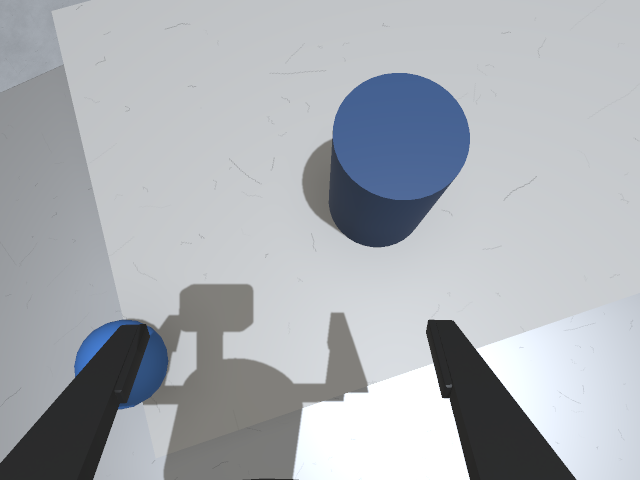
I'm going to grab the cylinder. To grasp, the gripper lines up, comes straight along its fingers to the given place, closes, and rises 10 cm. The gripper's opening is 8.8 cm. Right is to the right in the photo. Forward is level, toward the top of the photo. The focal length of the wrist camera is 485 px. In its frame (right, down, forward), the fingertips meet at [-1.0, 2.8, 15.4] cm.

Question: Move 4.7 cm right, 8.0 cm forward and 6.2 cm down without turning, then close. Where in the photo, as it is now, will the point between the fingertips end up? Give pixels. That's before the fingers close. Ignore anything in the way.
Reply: [397, 162]

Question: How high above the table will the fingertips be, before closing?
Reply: 9.8 cm

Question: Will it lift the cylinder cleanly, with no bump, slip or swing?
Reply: Yes

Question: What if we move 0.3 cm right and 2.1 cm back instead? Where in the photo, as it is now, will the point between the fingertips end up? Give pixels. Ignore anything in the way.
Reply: [295, 397]

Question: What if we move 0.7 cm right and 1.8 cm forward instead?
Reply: [310, 272]

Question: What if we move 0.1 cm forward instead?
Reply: [287, 323]

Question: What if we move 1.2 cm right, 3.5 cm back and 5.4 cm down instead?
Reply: [323, 418]
